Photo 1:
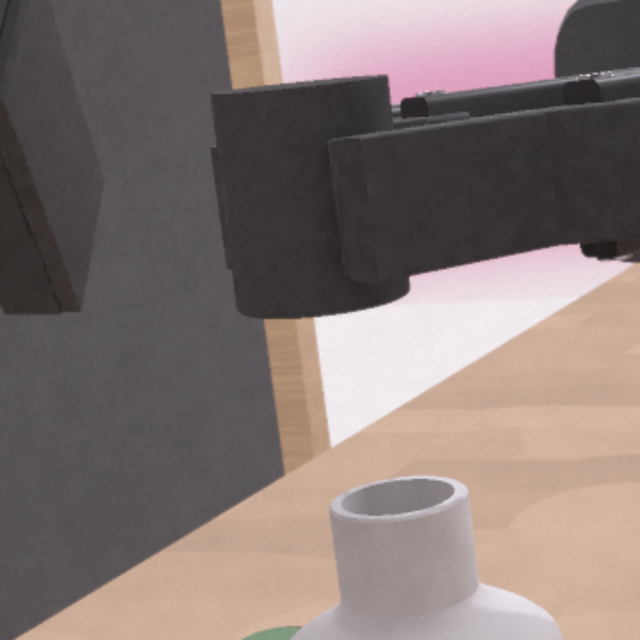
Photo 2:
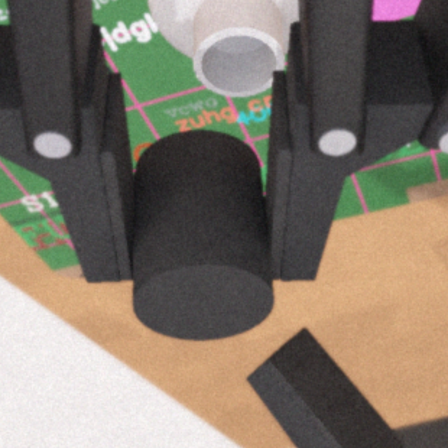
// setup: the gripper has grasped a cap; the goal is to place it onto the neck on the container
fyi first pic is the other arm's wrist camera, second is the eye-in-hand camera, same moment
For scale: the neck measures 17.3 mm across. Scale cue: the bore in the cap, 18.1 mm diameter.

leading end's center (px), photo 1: (324, 300)
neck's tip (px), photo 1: (398, 496)
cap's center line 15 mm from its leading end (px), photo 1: (310, 181)
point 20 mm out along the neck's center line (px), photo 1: (377, 337)
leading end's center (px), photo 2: (197, 172)
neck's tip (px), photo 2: (239, 64)
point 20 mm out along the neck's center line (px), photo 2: (241, 142)
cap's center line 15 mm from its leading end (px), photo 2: (200, 242)
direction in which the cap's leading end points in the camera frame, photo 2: [-0.04, -0.79, 0.61]
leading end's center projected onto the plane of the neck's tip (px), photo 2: (198, 74)
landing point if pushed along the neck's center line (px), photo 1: (349, 491)

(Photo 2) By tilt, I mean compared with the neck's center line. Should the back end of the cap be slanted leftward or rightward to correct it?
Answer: It should be slanted leftward.

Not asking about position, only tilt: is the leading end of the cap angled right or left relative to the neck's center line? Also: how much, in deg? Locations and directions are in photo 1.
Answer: 1° left

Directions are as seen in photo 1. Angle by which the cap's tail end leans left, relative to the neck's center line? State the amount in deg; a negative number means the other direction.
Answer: -1

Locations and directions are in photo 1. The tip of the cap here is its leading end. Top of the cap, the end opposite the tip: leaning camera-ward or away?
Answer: Camera-ward

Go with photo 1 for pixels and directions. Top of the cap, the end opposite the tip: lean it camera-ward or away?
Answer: Away
